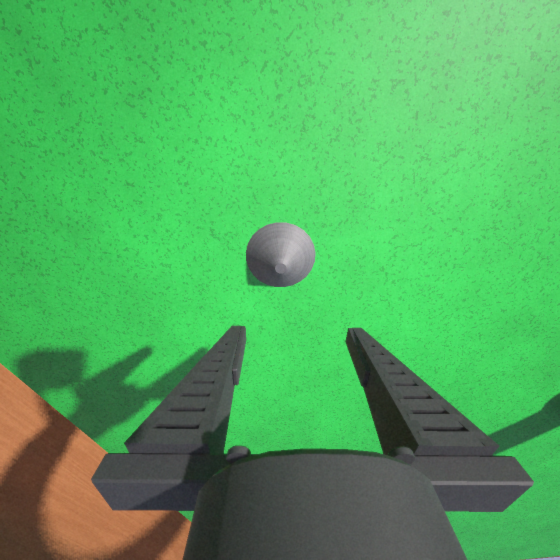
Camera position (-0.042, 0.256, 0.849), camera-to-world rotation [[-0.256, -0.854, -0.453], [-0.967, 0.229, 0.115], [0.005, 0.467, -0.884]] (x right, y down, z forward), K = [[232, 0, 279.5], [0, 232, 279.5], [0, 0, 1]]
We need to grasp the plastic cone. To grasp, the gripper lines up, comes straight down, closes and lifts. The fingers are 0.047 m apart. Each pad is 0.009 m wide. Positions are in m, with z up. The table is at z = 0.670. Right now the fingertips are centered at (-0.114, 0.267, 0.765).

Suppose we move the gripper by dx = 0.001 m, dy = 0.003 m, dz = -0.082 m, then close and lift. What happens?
It slips out of the fingers as they lift.
